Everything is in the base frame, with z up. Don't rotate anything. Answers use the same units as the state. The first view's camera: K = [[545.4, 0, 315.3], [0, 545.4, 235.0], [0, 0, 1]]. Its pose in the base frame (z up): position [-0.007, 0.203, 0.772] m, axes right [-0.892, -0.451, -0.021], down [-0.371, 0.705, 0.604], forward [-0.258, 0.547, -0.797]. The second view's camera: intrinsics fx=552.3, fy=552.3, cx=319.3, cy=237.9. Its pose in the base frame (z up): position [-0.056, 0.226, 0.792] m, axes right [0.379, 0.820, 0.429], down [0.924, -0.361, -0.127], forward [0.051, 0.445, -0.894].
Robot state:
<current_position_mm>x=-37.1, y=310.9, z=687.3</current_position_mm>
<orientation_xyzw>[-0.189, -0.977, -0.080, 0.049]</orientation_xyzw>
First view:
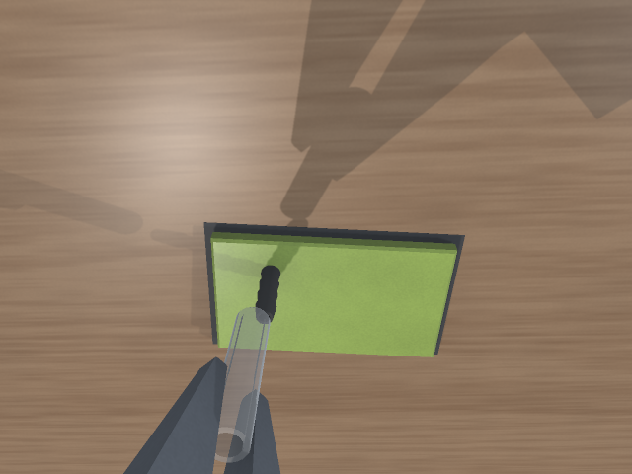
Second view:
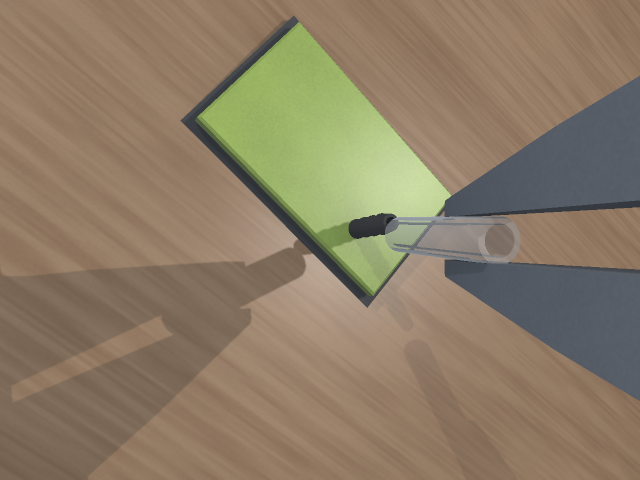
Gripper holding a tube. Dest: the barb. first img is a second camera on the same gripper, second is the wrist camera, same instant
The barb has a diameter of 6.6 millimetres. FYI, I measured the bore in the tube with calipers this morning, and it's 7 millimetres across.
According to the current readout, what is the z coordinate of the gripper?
687.3 mm
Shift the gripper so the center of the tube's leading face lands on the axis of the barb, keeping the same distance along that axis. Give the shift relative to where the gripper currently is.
x=-3.6, y=1.3, z=0.2
